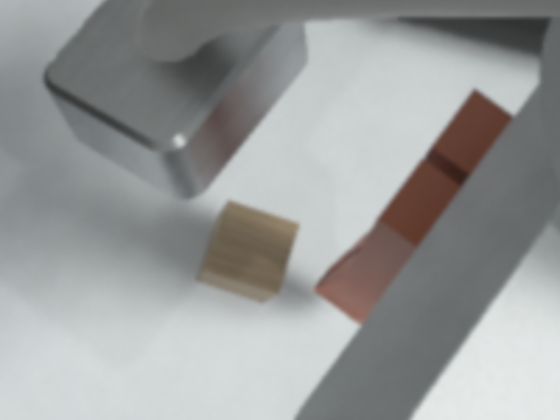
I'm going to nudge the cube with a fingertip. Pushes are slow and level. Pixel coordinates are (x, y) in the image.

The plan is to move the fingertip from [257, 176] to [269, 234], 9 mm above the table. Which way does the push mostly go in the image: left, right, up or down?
down

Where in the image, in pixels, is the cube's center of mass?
[246, 253]

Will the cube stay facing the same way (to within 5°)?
No.
